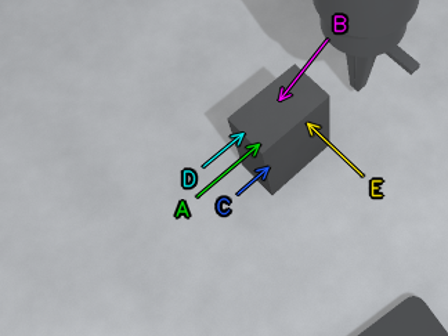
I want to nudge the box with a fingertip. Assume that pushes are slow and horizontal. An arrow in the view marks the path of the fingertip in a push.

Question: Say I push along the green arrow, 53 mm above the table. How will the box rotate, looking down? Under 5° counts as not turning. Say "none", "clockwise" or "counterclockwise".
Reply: none
